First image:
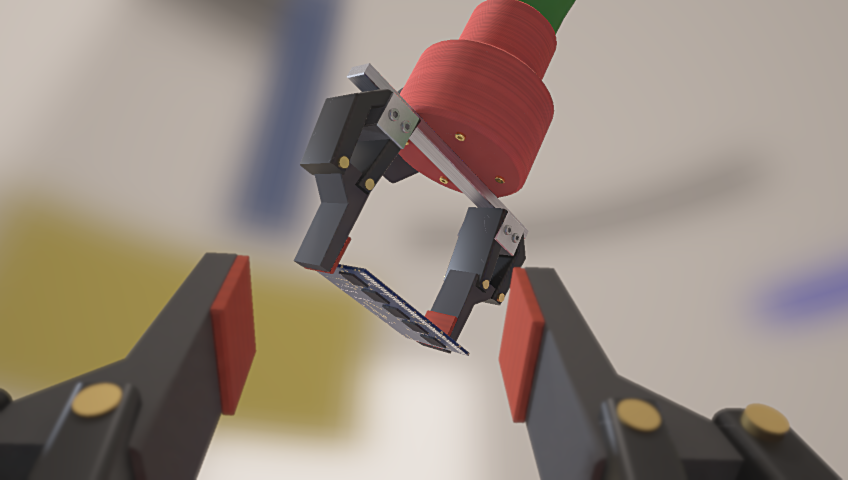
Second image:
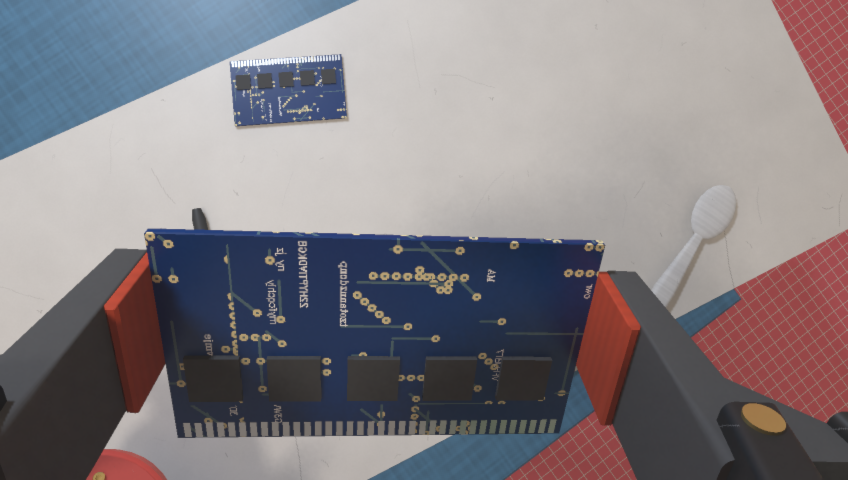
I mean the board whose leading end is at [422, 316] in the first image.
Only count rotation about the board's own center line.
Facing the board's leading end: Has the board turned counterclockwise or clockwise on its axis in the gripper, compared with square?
clockwise
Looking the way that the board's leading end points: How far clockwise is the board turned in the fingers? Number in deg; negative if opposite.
-3
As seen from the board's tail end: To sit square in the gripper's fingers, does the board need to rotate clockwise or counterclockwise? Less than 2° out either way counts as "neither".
clockwise
